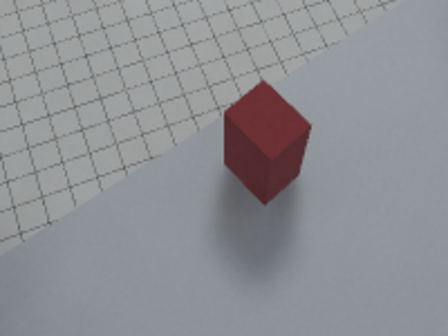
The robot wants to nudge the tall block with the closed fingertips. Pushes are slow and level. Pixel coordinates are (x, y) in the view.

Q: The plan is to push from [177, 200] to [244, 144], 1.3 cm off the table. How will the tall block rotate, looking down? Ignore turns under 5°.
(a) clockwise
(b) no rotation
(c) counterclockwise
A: a
